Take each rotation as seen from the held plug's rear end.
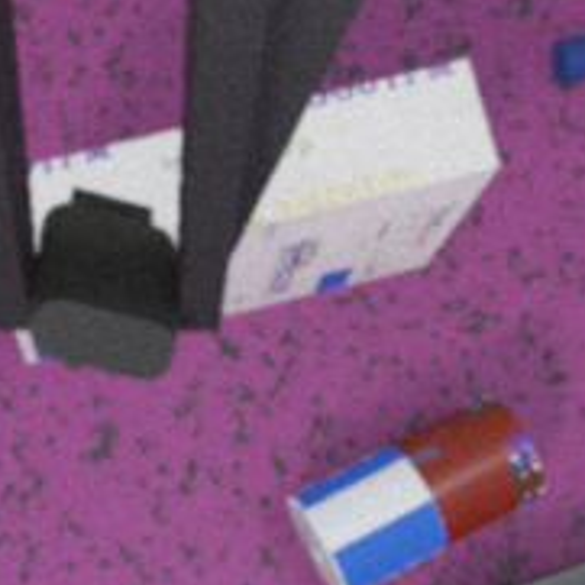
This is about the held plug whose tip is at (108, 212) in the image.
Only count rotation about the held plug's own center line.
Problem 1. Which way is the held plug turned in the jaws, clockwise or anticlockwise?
Clockwise

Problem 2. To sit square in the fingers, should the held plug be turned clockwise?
No
